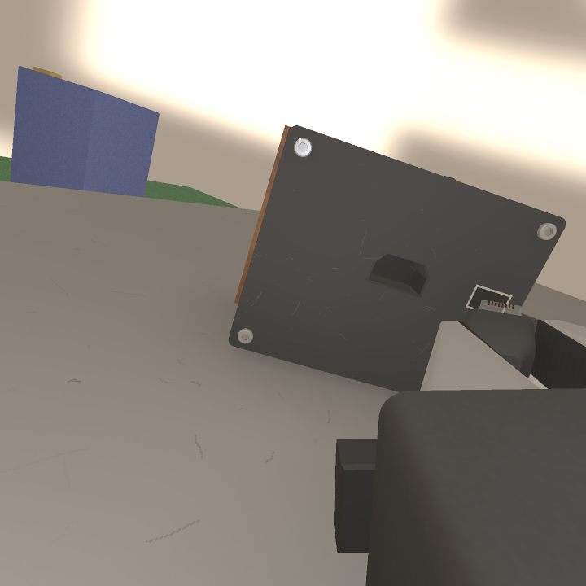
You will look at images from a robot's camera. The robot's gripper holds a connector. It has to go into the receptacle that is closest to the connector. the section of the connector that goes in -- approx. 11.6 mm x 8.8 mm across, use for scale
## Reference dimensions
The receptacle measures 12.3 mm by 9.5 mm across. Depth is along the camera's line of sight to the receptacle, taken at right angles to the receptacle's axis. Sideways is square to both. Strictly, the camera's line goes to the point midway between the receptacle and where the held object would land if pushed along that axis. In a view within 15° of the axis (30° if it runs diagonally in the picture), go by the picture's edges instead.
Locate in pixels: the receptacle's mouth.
[488, 301]
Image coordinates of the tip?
[499, 311]
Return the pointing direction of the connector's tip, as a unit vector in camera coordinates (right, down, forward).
[0.49, -0.33, 0.80]
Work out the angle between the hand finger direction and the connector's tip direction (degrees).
30
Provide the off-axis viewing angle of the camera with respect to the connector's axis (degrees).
22
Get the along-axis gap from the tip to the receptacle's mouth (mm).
5.5
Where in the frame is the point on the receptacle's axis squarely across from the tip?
[497, 307]
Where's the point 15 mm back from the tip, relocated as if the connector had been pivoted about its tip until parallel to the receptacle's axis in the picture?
[526, 330]
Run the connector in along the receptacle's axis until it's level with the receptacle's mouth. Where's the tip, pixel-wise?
[490, 305]
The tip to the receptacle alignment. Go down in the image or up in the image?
up
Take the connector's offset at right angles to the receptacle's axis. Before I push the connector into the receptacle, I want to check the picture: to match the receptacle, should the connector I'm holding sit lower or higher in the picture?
higher
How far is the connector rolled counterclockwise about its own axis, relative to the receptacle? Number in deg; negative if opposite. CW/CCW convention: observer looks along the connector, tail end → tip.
18
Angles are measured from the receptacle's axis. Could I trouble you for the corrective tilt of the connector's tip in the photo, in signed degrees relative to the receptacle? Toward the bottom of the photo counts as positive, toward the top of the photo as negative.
+19°
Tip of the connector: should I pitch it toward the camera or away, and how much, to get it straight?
Toward, 24°
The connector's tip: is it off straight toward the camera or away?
Away, by 24°.
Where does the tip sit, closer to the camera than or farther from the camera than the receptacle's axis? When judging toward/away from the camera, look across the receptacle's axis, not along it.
farther
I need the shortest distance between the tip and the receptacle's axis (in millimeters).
1.8
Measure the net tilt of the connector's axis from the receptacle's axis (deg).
30
